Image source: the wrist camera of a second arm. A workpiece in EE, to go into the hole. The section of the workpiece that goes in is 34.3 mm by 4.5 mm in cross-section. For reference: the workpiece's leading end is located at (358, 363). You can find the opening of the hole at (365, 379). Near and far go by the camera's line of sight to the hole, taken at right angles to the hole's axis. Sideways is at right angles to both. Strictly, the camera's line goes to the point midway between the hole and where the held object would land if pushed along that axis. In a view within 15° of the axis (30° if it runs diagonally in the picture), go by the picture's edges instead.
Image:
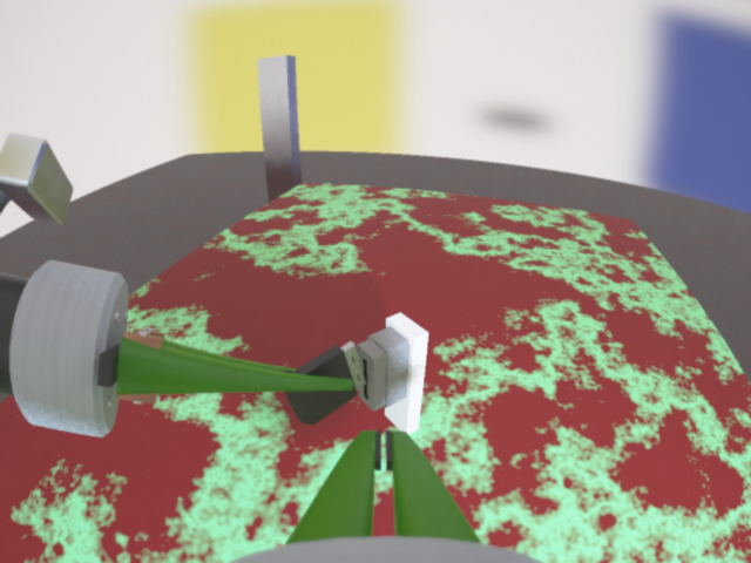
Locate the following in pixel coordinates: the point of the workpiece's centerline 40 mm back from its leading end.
(302, 400)
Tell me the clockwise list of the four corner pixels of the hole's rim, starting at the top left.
(362, 356), (367, 361), (368, 400), (364, 396)
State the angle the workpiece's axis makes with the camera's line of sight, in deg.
71°
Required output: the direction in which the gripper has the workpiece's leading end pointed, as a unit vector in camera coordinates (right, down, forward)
[0.77, -0.45, 0.46]
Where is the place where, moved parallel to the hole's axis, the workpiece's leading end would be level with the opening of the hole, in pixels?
(365, 360)
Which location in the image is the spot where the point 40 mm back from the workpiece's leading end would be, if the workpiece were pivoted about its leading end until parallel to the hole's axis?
(298, 390)
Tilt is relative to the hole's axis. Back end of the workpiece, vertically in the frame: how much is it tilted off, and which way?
8°, down
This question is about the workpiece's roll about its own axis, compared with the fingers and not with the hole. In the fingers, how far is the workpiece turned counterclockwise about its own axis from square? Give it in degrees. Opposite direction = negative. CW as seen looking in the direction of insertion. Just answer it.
-26
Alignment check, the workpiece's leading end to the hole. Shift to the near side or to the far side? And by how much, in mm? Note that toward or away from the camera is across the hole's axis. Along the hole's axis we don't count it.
Far side, 13.3 mm
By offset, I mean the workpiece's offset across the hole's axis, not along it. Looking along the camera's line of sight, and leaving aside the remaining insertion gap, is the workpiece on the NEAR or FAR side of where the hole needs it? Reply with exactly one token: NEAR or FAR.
NEAR
